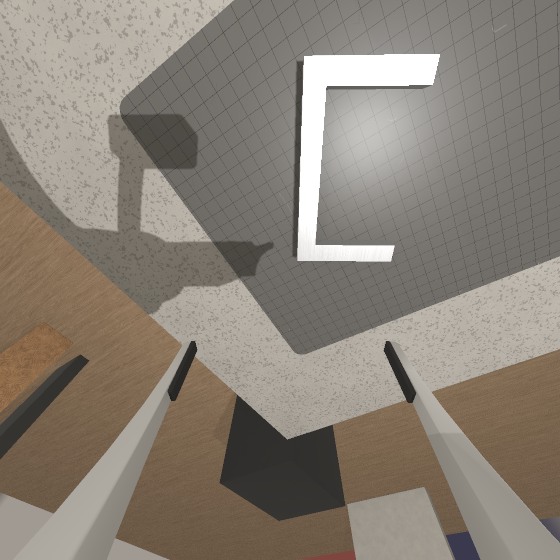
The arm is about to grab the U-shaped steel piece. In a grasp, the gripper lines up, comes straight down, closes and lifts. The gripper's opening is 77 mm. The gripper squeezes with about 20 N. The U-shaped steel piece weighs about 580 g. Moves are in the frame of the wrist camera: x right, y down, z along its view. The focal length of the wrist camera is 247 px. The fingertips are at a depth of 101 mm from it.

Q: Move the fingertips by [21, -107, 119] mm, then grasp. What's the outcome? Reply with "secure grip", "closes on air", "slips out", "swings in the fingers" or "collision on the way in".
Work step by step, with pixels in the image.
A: Open fingertips: [264, 191] and [351, 189]
Their height above the table: 6 mm
Way in: clear.
The fingers overlap it by 8 mm from their tips.
Width at the pads: 16 mm
Once gripped, the pads press on it head-on.
Weight: about 580 g
Center of mass: [335, 175], 26 mm horizontally from the middle of where it's gripped
The pads can hold that.
Answer: secure grip

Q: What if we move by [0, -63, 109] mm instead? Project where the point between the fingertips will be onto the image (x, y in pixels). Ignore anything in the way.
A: [284, 237]

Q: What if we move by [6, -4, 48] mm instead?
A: [296, 318]

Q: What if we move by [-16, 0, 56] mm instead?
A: [261, 321]

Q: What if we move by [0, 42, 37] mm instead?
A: [286, 402]

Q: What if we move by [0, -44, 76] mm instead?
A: [285, 256]

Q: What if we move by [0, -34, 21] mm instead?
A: [287, 265]

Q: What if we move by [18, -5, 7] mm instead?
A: [328, 329]

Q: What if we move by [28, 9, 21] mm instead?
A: [344, 352]
